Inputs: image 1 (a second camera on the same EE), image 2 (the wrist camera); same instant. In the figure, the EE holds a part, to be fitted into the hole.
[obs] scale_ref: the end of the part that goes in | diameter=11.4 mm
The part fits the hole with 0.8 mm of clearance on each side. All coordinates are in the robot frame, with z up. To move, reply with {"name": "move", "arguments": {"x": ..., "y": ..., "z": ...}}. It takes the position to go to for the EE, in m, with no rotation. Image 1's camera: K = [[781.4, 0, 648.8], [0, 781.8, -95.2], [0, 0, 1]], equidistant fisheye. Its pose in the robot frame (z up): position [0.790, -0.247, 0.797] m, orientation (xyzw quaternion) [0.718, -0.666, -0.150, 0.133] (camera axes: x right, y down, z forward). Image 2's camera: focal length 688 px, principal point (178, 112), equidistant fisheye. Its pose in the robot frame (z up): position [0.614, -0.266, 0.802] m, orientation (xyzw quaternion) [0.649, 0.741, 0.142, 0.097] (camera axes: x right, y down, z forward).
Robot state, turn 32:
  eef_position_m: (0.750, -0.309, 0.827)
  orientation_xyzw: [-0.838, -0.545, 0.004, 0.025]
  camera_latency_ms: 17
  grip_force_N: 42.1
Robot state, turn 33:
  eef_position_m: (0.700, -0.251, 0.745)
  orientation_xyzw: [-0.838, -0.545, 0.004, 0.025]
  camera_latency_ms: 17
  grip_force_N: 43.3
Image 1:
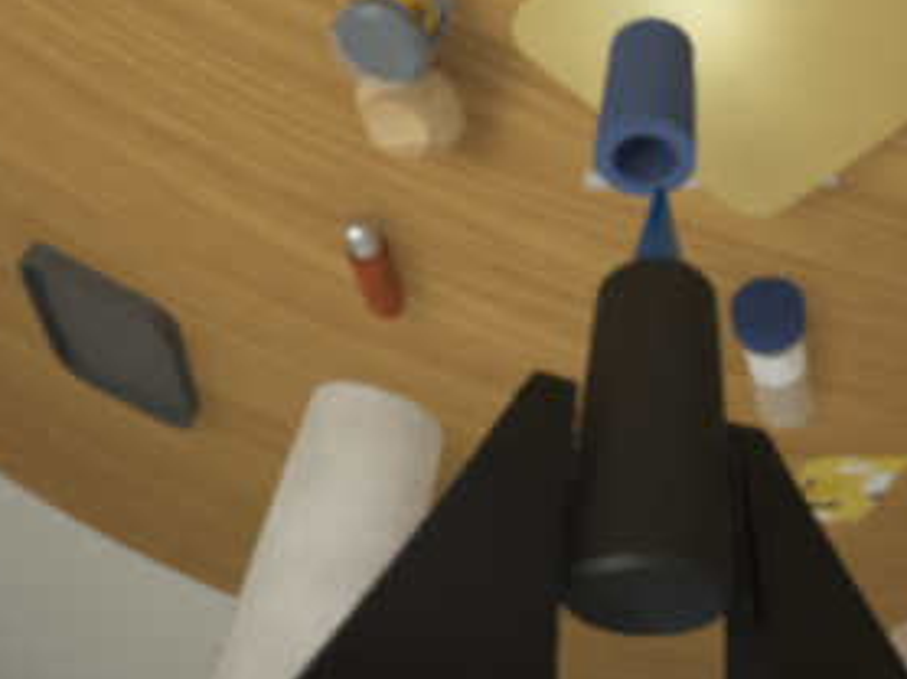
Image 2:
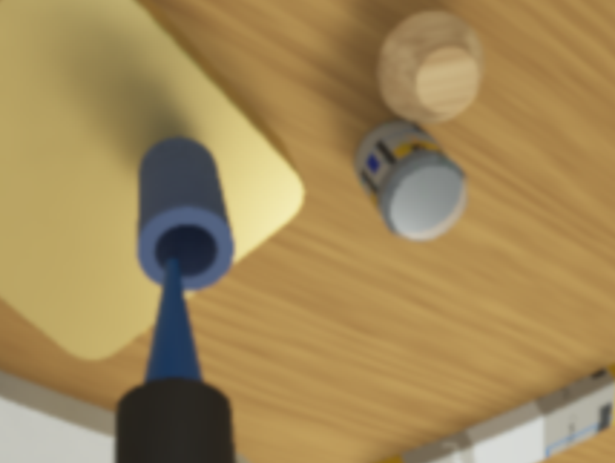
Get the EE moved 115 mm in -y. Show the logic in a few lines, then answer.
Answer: Now at (0.700, -0.251, 0.745)
Move by (0.000, -0.115, 0.000)
x: 0.700 + 0.000 = 0.700
y: -0.251 - 0.115 = -0.366
z: 0.745 + 0.000 = 0.745
So: {"name": "move", "arguments": {"x": 0.700, "y": -0.366, "z": 0.745}}

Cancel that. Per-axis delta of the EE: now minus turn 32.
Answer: (-0.050, 0.058, -0.082)

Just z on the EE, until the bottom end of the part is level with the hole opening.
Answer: {"name": "move", "arguments": {"x": 0.700, "y": -0.251, "z": 0.738}}
